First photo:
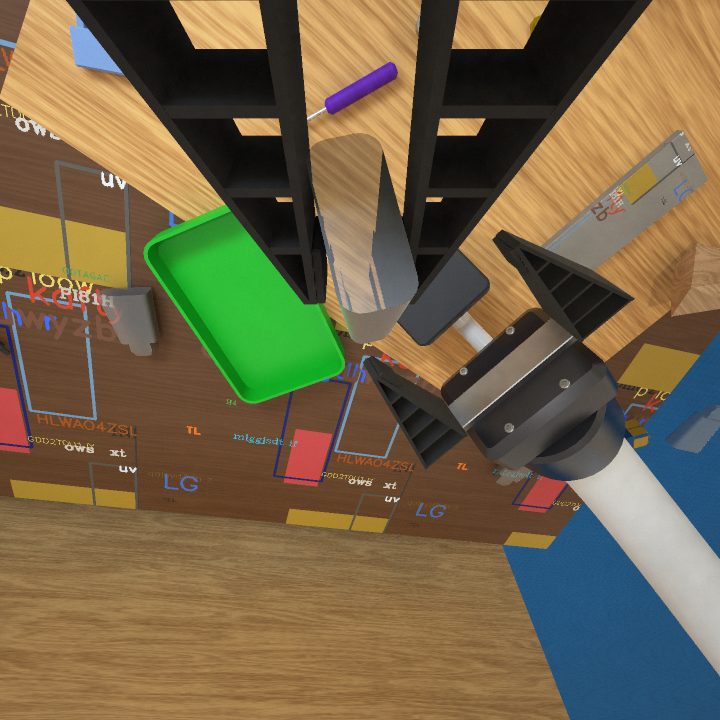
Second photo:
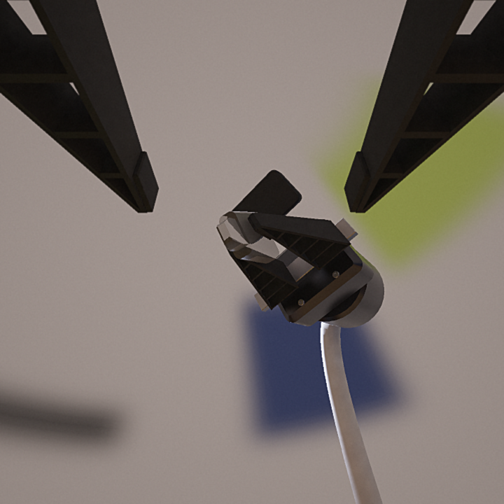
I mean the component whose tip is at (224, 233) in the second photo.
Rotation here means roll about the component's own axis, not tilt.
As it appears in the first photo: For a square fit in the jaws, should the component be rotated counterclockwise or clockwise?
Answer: Clockwise
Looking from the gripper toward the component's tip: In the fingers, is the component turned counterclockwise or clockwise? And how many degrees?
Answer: Counterclockwise, 13°
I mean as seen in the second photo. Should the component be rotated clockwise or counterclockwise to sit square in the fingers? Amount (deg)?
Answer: Counterclockwise, 13°
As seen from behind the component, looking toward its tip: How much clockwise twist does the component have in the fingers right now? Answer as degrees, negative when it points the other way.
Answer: -13
